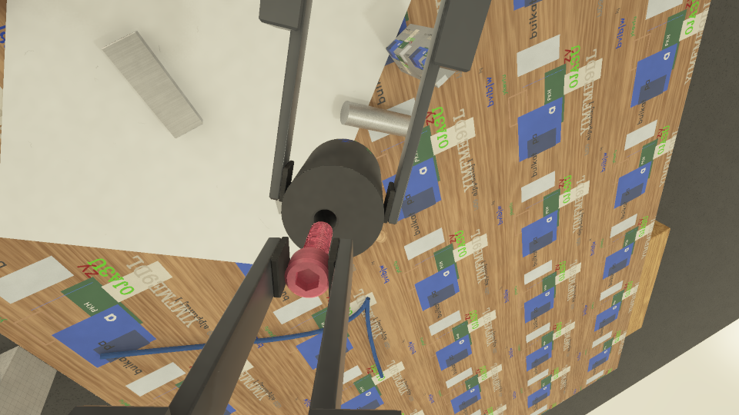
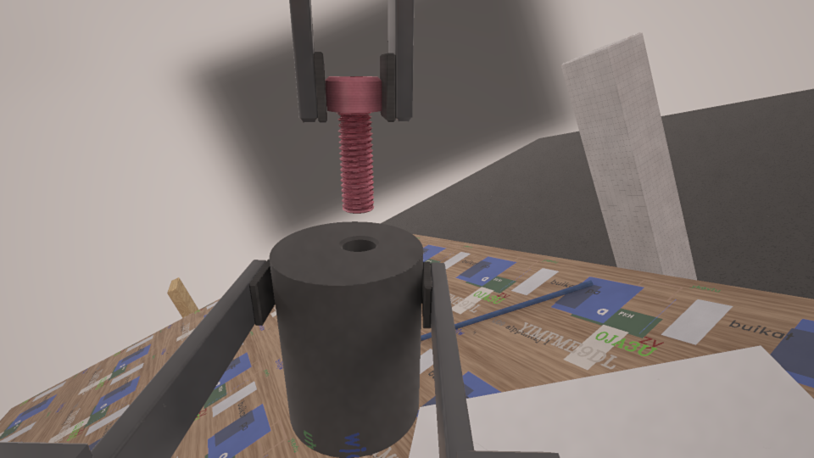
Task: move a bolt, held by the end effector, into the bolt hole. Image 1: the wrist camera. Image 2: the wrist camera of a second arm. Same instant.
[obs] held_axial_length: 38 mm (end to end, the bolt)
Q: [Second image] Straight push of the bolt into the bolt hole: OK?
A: Yes. It's lined up and straight, so slide it straight in.
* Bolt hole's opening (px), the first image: [325, 220]
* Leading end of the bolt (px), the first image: [321, 231]
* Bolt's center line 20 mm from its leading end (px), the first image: [314, 253]
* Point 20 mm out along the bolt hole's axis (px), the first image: [319, 240]
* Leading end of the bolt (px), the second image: [358, 208]
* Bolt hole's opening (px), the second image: [359, 243]
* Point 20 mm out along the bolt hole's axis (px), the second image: [356, 182]
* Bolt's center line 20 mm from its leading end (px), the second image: [355, 143]
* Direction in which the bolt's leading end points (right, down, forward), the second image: [-0.01, 0.93, 0.37]
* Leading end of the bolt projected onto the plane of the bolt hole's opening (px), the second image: [359, 243]
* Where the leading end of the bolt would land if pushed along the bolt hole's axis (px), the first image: [324, 220]
